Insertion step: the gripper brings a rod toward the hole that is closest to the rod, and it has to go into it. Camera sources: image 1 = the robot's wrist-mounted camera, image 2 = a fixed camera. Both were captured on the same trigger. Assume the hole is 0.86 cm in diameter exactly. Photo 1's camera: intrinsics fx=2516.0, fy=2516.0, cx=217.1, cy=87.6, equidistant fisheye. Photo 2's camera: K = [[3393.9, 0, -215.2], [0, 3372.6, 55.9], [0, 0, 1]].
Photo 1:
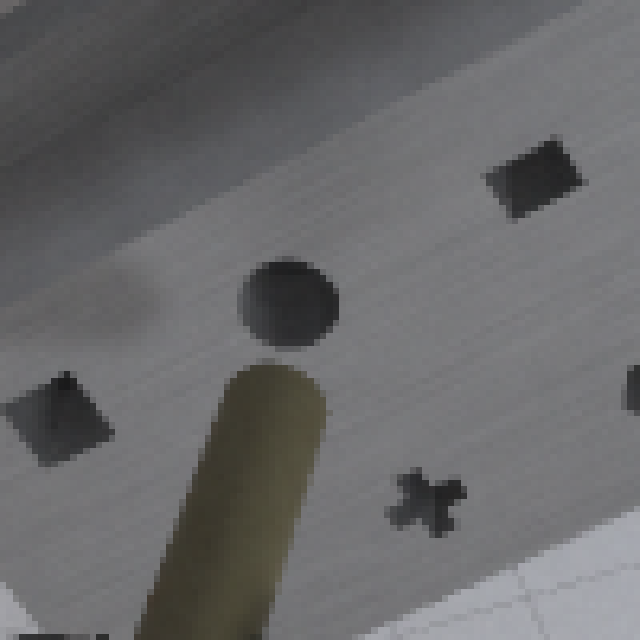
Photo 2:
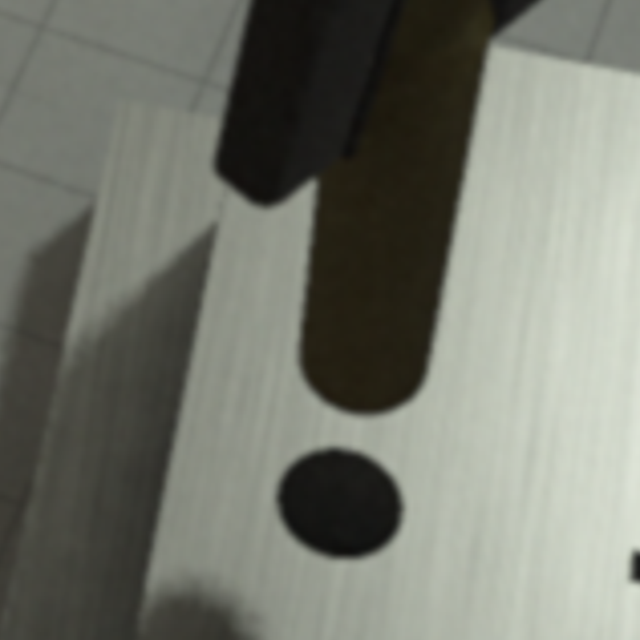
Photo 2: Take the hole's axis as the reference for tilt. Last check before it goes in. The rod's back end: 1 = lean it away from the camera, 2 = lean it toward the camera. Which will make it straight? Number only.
1
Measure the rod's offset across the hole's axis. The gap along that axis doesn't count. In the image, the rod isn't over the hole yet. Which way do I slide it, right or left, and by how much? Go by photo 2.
Right, 1.1 mm
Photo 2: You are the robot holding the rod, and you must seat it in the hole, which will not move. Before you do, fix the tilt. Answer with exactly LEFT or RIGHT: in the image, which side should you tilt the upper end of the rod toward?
RIGHT
